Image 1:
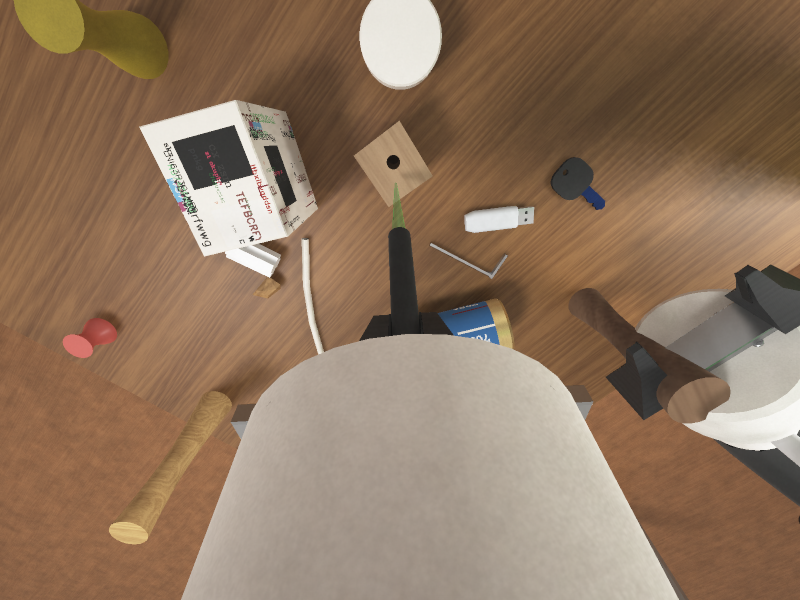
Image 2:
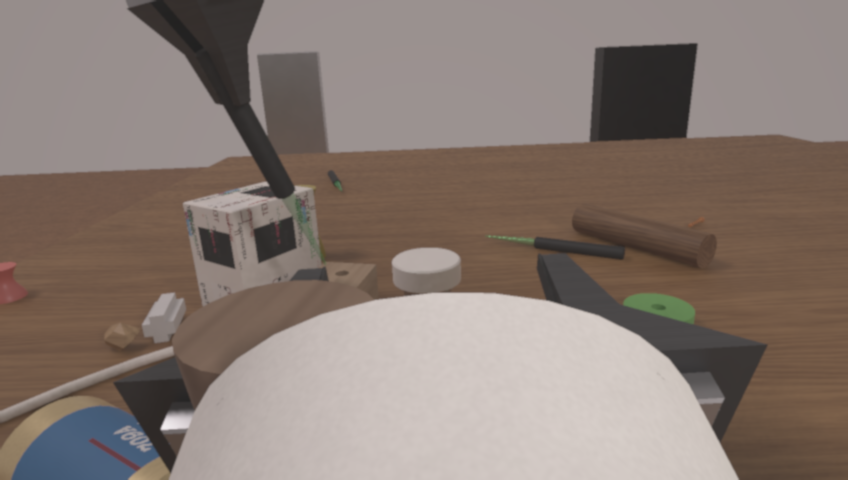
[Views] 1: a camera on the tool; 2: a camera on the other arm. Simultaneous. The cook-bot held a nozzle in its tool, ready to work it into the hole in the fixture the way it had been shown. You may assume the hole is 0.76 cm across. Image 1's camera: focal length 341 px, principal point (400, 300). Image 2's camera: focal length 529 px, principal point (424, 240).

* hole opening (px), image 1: (393, 162)
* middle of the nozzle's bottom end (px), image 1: (395, 183)
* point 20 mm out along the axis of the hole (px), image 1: (393, 164)
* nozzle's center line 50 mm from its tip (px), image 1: (399, 241)
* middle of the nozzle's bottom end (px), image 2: (325, 264)
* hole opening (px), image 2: (342, 273)
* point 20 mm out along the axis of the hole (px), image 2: (338, 238)
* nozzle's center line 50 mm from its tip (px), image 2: (281, 186)
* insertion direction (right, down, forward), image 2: [0.04, 0.95, 0.32]
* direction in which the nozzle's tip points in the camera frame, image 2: [0.31, 0.76, 0.57]
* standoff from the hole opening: 8.6 mm
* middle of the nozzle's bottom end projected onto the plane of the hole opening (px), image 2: (327, 279)
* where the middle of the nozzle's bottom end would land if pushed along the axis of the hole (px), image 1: (395, 181)
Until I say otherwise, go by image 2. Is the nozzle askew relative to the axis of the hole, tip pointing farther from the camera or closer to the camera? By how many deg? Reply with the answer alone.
farther, 14 degrees
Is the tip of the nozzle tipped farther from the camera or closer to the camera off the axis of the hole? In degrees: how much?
farther, 14 degrees
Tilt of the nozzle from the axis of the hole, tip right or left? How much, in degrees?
right, 19 degrees
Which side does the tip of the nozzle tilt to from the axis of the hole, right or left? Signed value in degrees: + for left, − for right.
-19
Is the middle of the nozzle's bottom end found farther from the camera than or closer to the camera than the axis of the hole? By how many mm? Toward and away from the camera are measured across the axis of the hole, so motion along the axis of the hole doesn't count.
closer, 6.4 mm
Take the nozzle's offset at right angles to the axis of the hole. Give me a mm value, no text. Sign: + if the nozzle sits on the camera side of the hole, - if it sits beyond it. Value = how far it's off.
6.4
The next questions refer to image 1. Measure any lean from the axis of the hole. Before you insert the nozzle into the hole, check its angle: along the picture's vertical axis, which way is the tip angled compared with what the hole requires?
Up
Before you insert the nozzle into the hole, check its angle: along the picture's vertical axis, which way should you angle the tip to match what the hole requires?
Down
